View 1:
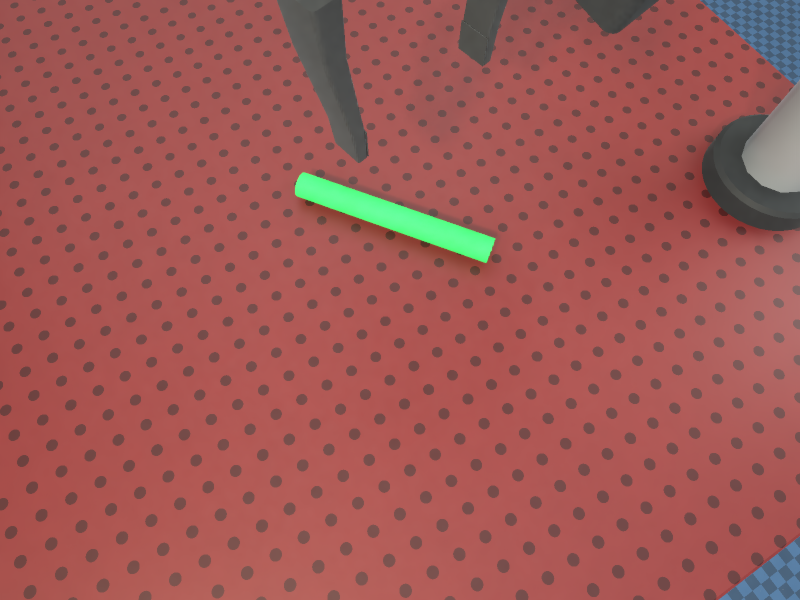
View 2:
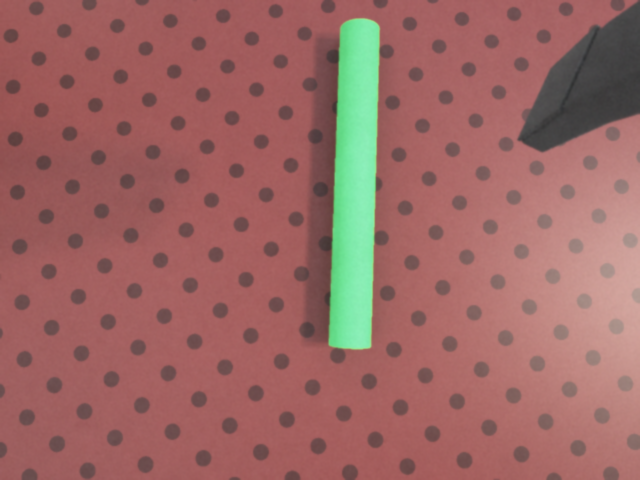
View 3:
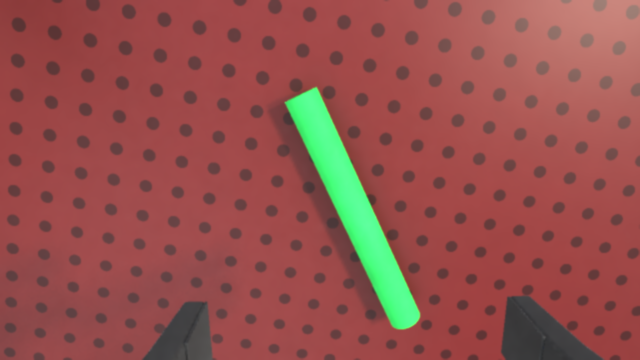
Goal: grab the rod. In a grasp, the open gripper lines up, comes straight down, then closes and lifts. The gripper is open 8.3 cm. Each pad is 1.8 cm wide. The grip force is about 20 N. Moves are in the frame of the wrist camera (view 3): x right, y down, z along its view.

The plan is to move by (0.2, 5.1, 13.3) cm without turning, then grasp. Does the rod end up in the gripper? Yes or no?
No

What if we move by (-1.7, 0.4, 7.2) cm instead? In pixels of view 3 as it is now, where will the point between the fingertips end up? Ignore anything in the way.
(306, 280)

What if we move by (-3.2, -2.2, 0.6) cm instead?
(249, 247)
